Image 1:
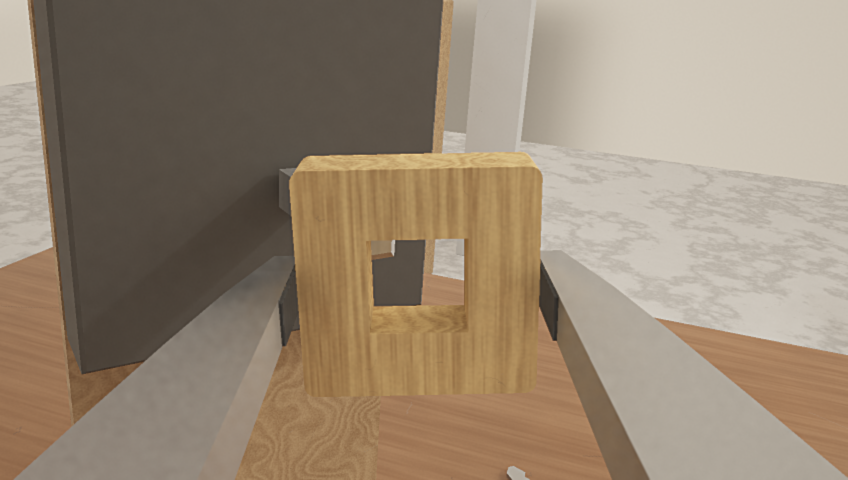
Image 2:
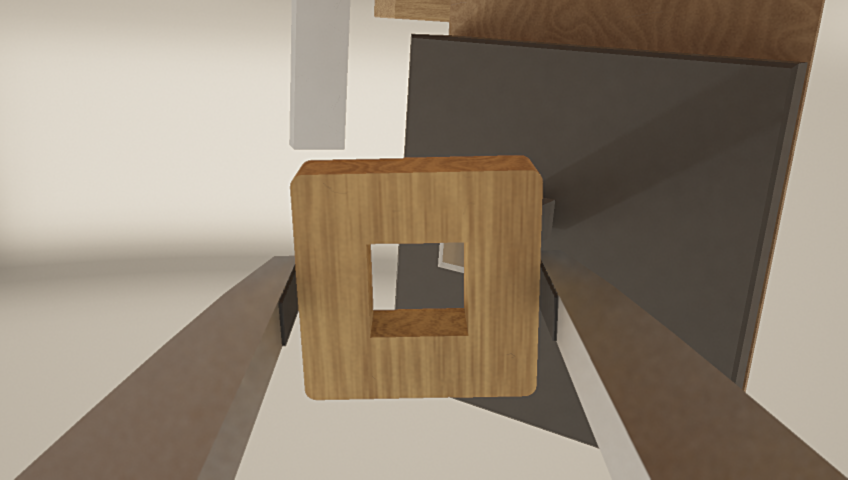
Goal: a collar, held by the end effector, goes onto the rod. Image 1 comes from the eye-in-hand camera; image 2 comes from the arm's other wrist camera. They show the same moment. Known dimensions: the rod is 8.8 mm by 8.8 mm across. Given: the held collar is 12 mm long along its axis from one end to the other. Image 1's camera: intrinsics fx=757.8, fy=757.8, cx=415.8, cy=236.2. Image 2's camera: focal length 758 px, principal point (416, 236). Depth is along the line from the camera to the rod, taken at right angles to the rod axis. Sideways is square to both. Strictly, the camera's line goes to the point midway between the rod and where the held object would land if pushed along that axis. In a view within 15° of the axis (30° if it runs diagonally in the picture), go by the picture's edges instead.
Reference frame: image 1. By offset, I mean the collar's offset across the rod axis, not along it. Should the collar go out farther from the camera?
No

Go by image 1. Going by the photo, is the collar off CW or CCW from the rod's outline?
It's off 4.3° CCW.

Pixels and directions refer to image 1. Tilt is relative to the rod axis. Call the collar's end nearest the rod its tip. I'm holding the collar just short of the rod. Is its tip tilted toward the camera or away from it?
Away from the camera.

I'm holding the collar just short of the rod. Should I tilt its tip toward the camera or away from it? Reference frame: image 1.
Toward the camera.

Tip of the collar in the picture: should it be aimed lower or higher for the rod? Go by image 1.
lower
